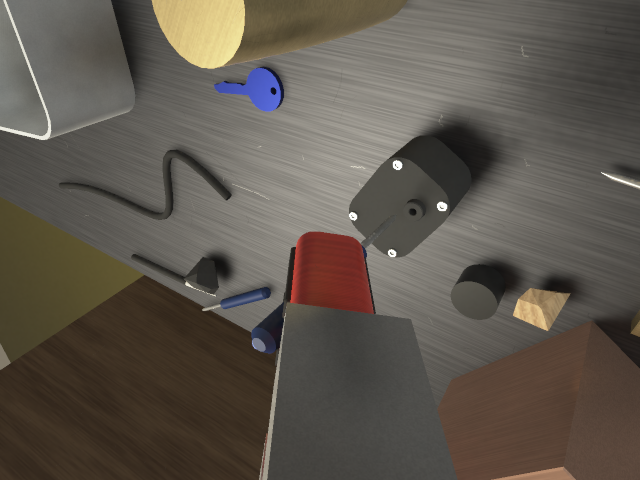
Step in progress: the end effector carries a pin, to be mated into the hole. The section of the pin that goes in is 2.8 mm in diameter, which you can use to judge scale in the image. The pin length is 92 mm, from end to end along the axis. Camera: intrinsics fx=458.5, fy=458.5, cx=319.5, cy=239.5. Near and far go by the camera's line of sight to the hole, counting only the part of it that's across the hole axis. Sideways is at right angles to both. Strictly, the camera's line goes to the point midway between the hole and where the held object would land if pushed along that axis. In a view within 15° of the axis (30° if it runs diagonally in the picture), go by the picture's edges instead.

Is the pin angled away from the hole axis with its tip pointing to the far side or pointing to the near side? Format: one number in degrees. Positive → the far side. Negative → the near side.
4

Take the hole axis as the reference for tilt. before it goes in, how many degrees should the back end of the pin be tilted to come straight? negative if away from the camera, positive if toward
-4°

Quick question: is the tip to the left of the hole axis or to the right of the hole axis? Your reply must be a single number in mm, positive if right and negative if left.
-4.4

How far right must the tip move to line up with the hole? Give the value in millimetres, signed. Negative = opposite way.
4.4

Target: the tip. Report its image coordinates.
[395, 214]

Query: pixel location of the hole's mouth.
[412, 212]

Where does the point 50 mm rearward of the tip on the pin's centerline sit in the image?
[336, 270]

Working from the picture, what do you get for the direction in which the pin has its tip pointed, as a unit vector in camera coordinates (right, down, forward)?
[0.52, -0.42, 0.74]

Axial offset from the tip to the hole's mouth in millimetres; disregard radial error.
6.7 mm

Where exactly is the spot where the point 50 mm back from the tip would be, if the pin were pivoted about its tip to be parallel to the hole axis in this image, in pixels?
[335, 278]

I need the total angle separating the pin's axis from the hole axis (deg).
4°
